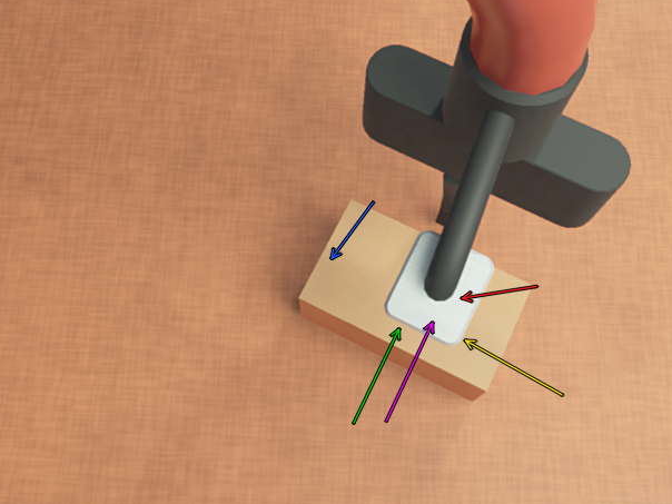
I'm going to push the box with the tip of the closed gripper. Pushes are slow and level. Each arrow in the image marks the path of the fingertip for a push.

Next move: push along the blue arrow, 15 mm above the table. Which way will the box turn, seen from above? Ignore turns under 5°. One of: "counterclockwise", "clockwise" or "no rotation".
counterclockwise
